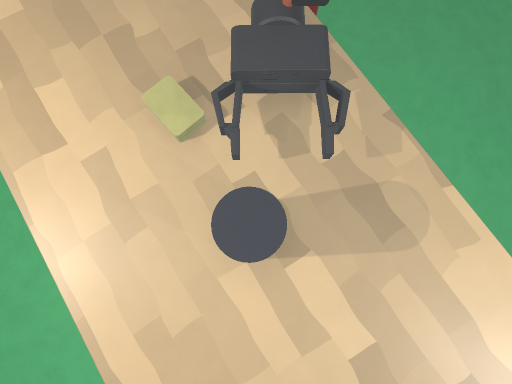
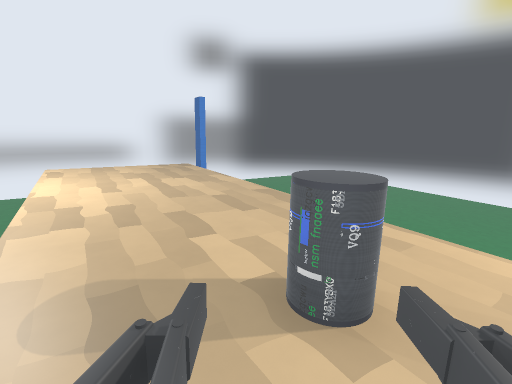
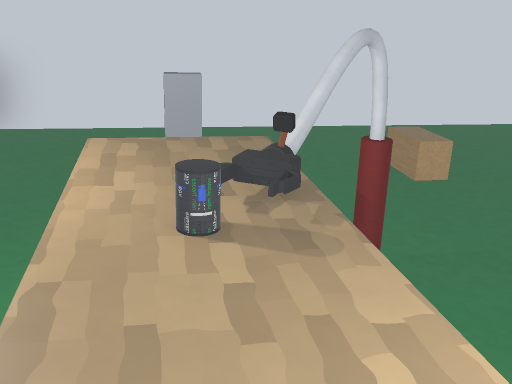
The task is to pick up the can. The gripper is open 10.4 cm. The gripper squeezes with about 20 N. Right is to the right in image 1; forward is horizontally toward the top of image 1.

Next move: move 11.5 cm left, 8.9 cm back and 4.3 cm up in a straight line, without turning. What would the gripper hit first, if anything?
The can
